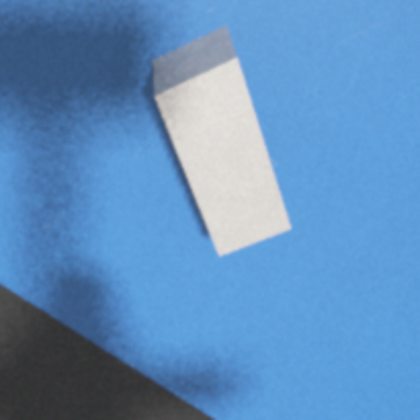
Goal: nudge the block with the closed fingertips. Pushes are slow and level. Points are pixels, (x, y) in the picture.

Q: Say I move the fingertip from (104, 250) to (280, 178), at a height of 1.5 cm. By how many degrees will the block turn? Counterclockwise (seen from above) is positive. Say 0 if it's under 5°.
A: 56
